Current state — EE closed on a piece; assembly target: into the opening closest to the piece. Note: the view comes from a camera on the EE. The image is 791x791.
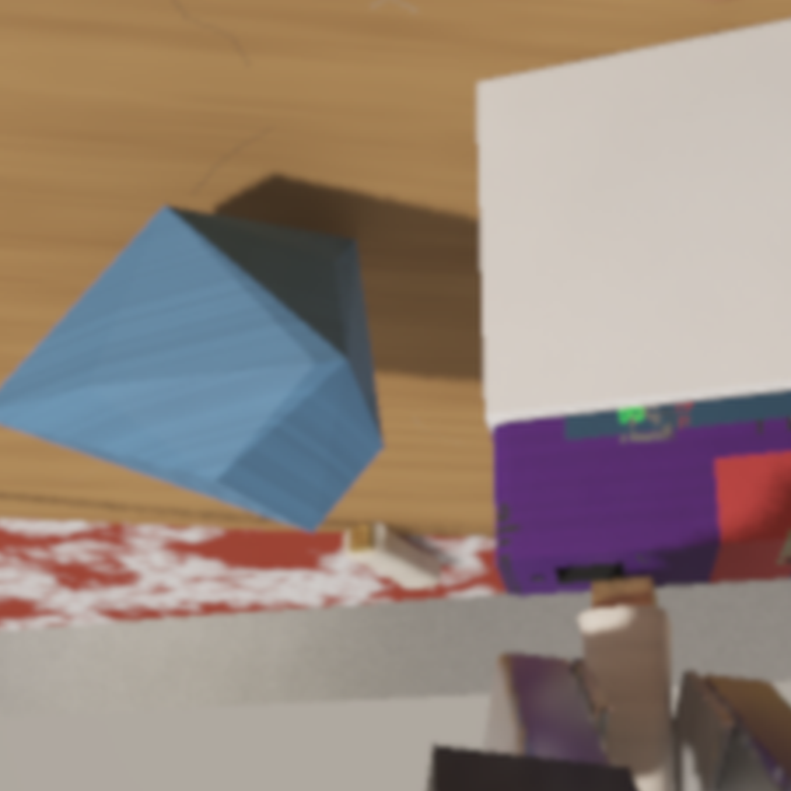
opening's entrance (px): x=590, y=573
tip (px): x=624, y=586
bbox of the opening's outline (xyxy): [555, 562, 623, 584]
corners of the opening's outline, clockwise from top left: x=555, y=567, x=623, y=562, x=623, y=579, x=559, y=584
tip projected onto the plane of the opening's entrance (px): x=623, y=573
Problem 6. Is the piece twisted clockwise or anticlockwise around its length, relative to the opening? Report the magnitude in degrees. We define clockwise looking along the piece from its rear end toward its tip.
Can't tell exactly from this view: probably between 7.0° clockwise and 20.0° anticlockwise. A closer look or another angle would help.
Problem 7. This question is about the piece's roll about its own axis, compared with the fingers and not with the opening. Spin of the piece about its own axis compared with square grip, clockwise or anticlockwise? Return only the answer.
anticlockwise
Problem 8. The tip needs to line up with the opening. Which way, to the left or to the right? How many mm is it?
5 mm left
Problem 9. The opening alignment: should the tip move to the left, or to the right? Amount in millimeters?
5 mm left
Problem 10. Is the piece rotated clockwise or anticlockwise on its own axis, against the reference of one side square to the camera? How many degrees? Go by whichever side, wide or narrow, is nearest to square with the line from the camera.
Unclear from this view: somewhere between 0.0° and 28.0° anticlockwise. I'd look again from closer, or from another side.
